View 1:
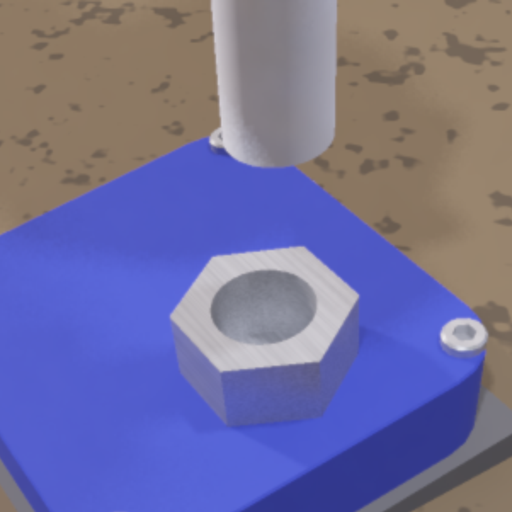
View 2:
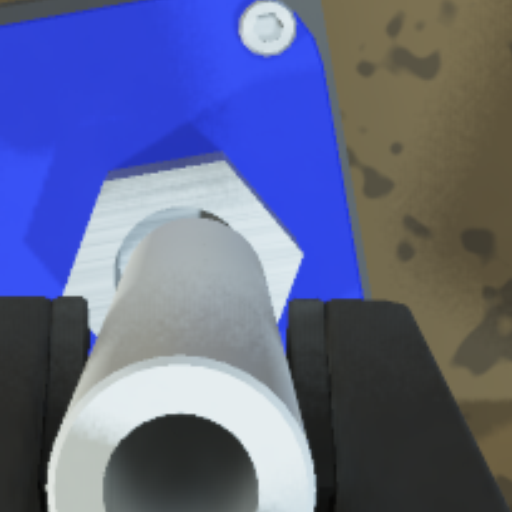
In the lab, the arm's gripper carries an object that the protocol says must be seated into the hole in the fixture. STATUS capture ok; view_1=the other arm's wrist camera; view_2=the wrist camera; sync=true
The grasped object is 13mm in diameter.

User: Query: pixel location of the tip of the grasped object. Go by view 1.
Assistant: (278, 134)
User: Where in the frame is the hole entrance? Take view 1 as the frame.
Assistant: (263, 306)
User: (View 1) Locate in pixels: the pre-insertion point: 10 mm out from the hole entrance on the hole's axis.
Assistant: (258, 250)
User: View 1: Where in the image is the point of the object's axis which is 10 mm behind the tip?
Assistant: (275, 54)
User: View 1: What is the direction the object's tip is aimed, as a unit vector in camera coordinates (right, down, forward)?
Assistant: [0.12, 0.63, 0.77]
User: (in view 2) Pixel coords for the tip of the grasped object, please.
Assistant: (194, 289)
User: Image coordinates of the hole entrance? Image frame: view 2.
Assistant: (182, 275)
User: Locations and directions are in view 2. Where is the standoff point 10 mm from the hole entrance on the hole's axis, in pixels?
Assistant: (182, 291)
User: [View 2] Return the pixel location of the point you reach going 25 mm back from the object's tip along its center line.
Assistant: (191, 336)
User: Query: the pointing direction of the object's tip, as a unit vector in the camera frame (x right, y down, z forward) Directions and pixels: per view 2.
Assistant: [0.05, -0.03, 1.00]
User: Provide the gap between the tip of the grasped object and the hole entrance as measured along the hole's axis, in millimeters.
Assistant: 27.2
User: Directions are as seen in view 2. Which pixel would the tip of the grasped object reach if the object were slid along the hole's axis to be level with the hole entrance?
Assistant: (193, 245)
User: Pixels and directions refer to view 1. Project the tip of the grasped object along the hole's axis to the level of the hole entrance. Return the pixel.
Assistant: (288, 303)
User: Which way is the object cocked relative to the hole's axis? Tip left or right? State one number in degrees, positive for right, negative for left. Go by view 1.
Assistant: -1
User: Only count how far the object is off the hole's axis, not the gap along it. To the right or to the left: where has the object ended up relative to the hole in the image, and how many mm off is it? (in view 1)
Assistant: To the right, 3.4 mm
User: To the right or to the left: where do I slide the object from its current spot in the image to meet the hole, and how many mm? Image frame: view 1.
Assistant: To the left, 3.4 mm
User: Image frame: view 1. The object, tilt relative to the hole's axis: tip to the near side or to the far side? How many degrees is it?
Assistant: 1° to the near side
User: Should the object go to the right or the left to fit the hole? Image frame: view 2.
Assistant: It should go to the left.
